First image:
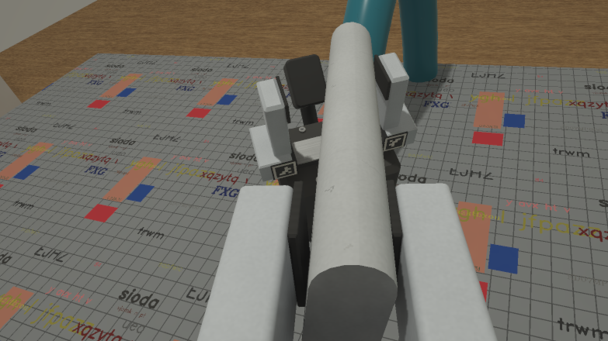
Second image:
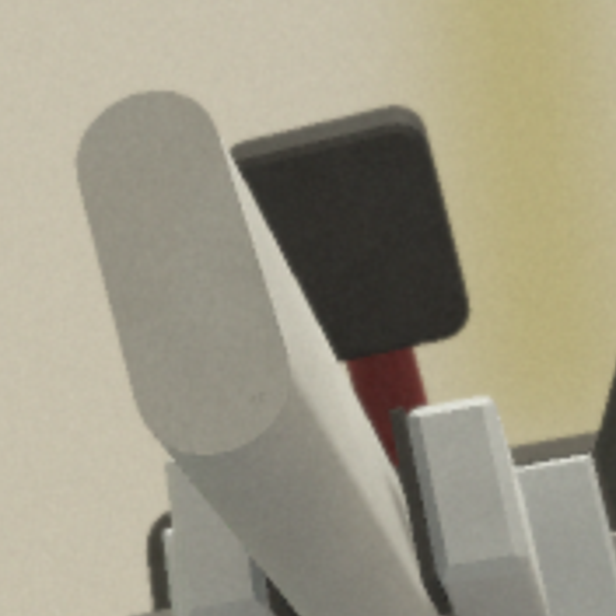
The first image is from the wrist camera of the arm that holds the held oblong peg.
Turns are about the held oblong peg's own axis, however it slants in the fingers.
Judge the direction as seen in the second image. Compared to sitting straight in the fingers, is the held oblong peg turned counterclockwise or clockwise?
Counterclockwise

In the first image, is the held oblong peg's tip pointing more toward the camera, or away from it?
Away
